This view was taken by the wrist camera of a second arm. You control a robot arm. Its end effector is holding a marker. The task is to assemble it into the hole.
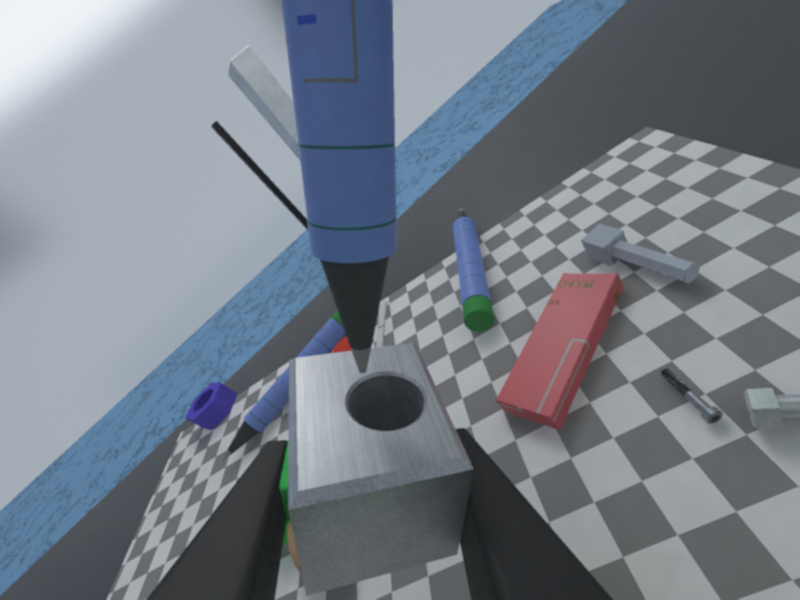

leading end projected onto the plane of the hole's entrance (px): [363, 402]
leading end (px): [362, 371]
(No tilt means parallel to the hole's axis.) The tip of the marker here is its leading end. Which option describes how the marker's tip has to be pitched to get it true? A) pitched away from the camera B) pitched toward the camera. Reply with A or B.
A
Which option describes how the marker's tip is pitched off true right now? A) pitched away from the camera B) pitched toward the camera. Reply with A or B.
B
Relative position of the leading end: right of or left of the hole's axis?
left
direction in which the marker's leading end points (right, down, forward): [0.00, 0.90, 0.43]
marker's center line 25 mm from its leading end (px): [356, 279]
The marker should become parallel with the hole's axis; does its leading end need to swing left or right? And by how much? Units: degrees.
2° left
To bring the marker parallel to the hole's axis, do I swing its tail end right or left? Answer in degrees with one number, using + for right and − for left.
2
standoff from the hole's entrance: 10.7 mm
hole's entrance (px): [386, 398]
